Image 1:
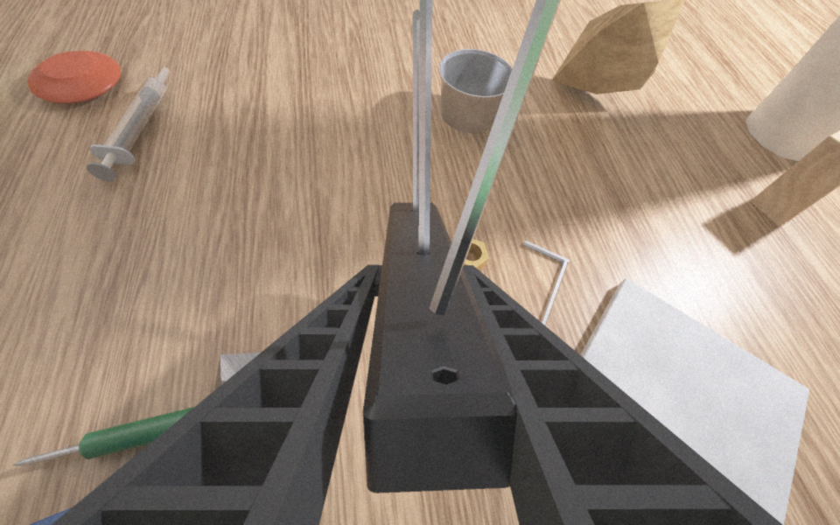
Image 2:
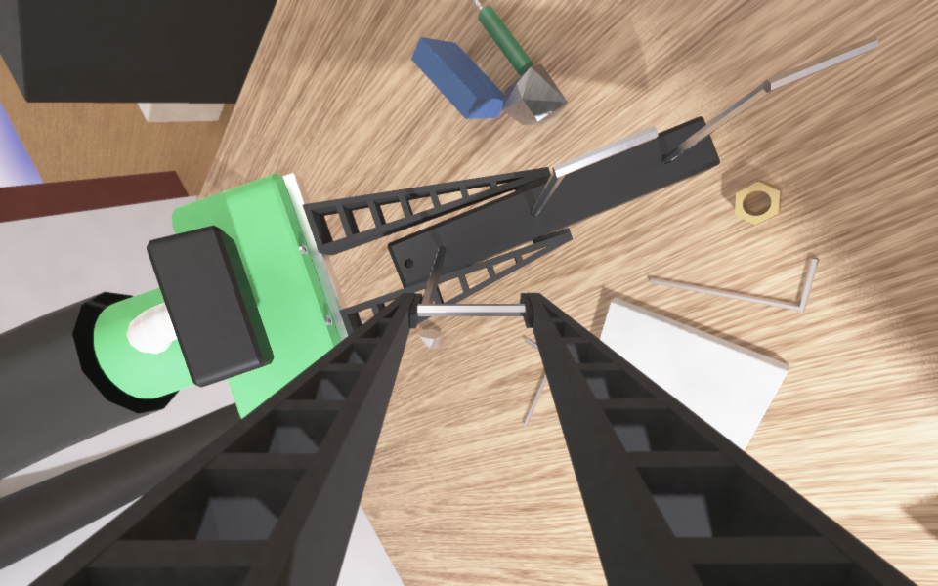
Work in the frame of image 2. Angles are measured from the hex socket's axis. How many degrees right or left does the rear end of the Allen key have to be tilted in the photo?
3° left.

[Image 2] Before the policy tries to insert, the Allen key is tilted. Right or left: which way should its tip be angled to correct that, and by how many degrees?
Right, 3 degrees

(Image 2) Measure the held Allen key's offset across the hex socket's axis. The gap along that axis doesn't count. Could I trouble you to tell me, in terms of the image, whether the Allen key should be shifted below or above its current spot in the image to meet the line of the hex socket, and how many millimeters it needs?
Below, 6.0 mm

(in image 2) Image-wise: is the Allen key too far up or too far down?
Too far up

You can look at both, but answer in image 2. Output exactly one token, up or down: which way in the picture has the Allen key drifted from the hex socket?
up

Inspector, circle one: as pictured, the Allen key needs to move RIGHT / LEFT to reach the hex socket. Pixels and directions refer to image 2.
Left

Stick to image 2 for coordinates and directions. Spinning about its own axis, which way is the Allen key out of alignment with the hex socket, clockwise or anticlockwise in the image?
It's out clockwise.

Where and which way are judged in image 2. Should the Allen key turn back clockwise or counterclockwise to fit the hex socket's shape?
counterclockwise

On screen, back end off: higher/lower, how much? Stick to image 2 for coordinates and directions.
Lower, 16°

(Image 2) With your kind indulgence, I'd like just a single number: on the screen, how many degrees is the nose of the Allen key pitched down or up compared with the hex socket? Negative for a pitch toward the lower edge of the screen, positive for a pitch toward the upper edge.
+16°

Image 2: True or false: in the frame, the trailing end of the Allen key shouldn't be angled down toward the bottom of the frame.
True
